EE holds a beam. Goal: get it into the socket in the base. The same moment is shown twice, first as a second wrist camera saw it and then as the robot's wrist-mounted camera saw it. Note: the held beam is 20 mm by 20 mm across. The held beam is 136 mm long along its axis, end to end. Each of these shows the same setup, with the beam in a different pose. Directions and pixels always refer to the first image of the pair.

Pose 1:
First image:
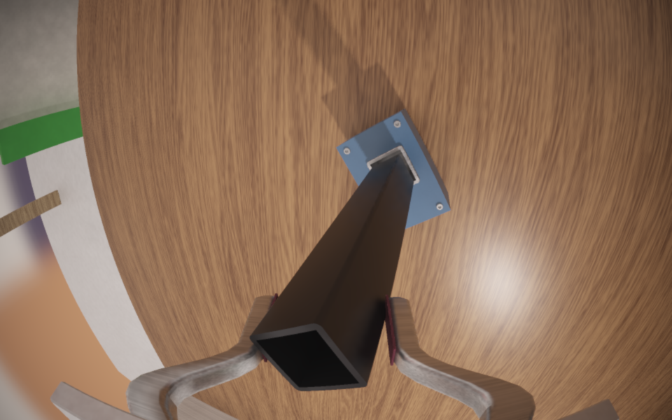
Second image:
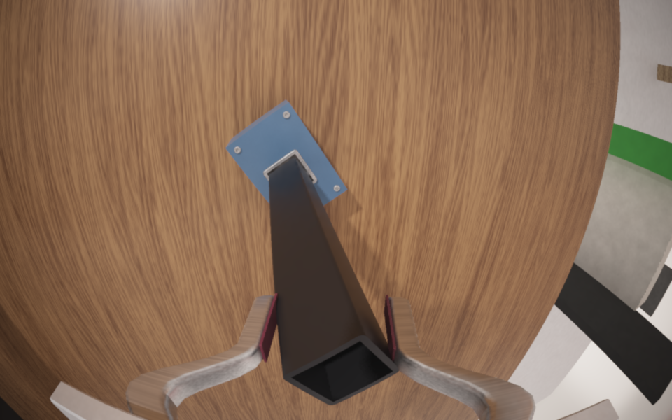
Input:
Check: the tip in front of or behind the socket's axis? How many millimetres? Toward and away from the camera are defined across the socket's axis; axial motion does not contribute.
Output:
behind, 0.4 mm
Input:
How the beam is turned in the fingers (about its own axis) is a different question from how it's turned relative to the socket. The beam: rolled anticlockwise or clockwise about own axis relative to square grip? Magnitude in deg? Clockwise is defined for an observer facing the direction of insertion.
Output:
anticlockwise, 31°
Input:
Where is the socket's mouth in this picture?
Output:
[393, 172]

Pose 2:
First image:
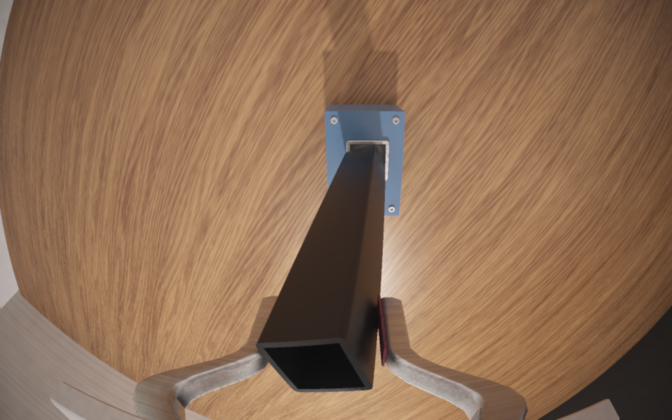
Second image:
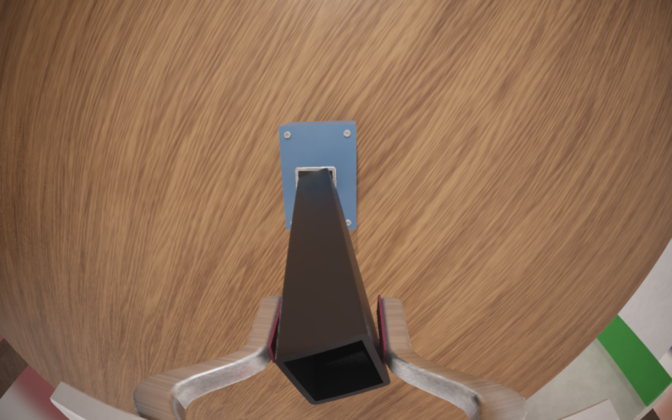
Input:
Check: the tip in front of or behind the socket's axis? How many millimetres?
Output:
behind, 0.3 mm
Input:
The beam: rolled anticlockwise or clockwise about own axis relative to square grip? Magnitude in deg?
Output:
anticlockwise, 19°
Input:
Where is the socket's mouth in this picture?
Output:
[368, 161]
